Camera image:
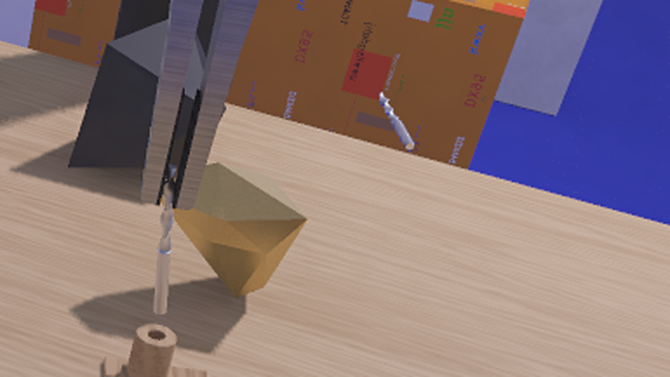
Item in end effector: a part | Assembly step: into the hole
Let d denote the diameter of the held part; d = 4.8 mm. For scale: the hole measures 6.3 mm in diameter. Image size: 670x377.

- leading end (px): (159, 311)
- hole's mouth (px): (156, 334)
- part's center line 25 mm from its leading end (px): (163, 257)
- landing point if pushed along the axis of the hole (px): (158, 315)
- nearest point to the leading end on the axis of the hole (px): (157, 330)
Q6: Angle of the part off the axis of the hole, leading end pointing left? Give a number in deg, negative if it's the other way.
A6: -7
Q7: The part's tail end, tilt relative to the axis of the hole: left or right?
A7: left
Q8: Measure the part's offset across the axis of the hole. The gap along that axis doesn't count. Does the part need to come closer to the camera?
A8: Yes.
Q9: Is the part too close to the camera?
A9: No.
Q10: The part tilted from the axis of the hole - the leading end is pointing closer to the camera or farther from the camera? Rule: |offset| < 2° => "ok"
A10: farther
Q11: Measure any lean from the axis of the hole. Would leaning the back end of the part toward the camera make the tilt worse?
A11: Yes
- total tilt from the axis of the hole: 11°
